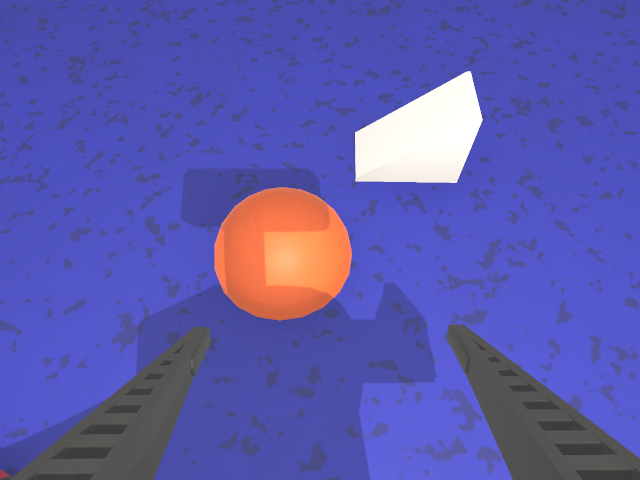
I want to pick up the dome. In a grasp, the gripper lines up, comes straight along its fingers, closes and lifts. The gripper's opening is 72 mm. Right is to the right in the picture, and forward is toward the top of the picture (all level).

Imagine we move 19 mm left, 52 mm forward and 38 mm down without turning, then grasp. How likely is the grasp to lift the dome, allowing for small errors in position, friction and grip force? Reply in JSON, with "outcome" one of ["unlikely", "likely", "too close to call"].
{"outcome": "unlikely"}

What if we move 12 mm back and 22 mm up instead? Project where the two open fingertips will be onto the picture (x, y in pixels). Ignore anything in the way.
[182, 350] and [477, 347]

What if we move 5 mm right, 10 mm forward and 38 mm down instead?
[247, 342] and [431, 340]

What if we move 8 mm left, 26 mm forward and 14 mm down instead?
[207, 278] and [404, 276]

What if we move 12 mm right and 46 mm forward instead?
[261, 211] and [461, 208]

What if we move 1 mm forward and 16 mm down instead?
[222, 346] and [434, 344]

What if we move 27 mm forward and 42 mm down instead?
[242, 305] and [412, 304]
